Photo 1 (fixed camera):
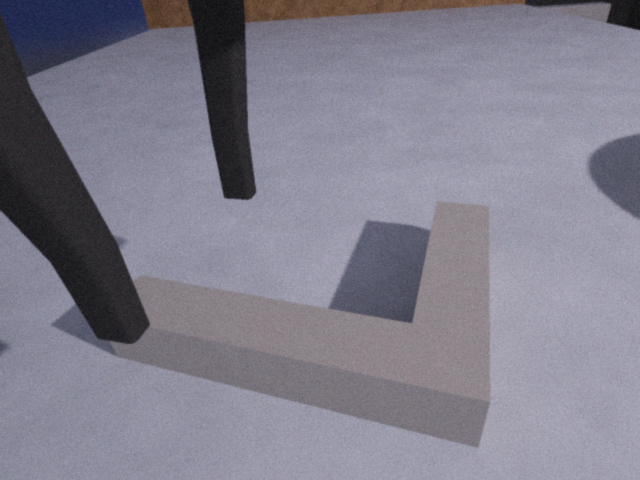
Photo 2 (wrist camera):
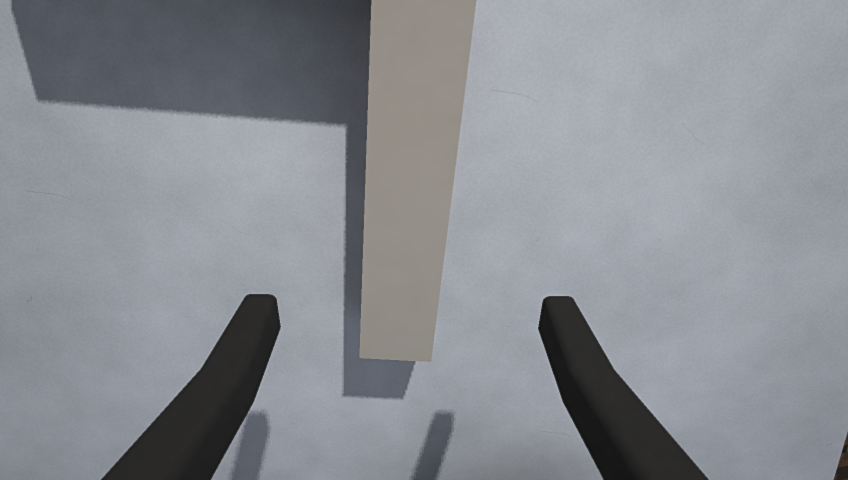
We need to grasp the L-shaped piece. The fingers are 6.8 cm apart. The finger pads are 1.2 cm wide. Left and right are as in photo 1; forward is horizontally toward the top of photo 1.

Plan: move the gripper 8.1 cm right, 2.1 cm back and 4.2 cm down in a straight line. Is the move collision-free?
No.
